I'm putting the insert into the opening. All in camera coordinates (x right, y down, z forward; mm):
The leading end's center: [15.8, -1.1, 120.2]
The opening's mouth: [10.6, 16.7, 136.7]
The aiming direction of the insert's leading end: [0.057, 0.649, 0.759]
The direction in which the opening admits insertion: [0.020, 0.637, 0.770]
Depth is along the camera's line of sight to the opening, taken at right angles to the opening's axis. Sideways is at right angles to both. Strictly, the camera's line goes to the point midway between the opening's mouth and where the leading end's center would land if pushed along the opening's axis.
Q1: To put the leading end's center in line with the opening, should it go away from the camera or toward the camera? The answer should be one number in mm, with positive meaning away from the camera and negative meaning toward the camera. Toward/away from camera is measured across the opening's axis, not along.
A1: -4.0

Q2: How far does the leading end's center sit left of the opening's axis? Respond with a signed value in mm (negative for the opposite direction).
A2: -5.2

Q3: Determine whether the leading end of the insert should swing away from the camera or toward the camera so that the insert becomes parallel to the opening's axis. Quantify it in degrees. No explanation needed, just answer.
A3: Away, 1°

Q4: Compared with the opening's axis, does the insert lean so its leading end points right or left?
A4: Right
